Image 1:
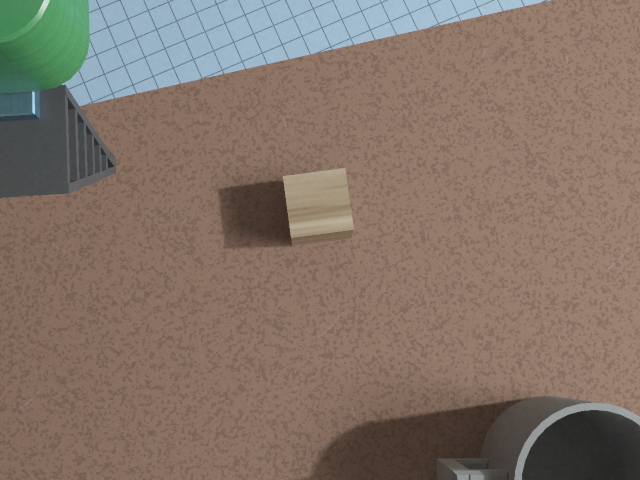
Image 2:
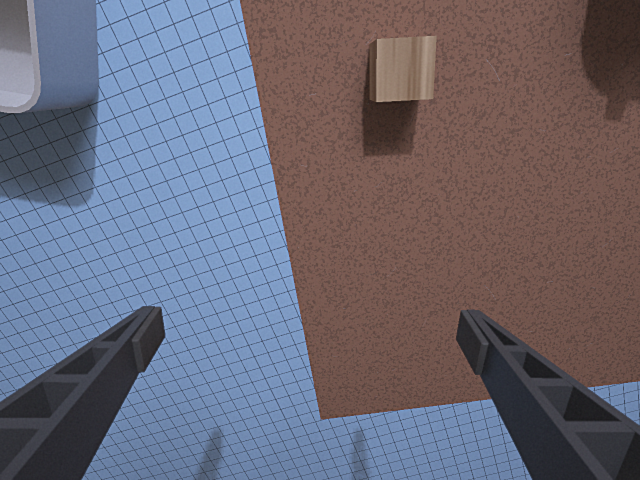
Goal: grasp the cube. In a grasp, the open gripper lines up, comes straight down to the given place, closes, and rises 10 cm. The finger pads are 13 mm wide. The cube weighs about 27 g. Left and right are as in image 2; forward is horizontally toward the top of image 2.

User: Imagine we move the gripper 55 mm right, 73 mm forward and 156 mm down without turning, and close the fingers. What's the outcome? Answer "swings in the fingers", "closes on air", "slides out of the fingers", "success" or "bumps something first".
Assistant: success

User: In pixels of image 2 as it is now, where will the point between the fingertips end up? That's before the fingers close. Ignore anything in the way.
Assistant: (394, 97)

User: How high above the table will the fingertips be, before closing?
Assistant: 17 mm

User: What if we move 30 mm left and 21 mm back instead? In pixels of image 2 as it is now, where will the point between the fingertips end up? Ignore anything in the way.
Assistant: (235, 369)

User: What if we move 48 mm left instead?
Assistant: (182, 323)

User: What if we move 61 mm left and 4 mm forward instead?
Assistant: (145, 314)

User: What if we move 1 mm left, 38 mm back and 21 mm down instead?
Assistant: (310, 366)

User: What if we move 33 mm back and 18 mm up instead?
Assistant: (312, 427)

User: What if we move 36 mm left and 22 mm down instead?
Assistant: (226, 293)
